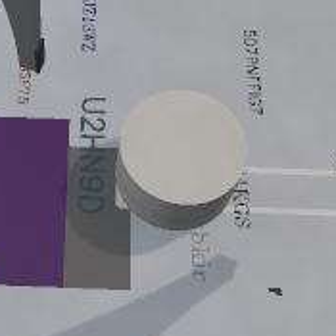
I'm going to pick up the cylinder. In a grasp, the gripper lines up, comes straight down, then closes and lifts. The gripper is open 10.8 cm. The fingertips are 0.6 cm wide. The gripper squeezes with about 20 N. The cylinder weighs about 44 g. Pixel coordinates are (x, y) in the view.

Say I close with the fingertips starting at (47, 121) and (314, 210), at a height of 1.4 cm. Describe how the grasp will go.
It's held firmly, and lifts cleanly.
